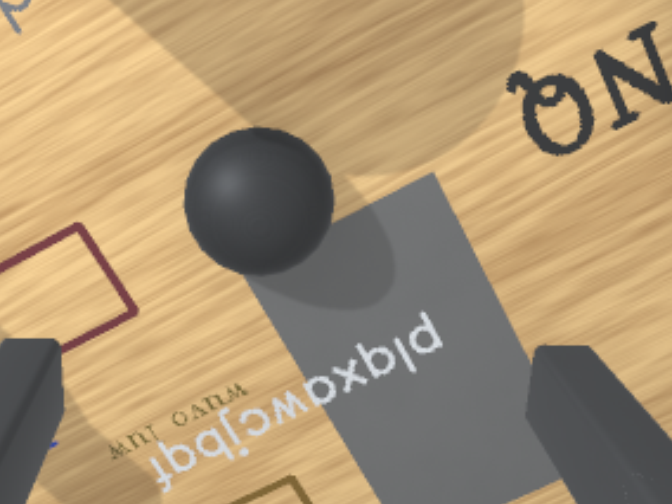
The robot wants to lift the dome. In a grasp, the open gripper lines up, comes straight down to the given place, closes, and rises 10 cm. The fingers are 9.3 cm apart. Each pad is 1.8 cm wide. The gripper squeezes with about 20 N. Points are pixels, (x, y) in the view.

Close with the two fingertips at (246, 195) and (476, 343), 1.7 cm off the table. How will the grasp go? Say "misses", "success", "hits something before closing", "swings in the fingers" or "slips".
hits something before closing
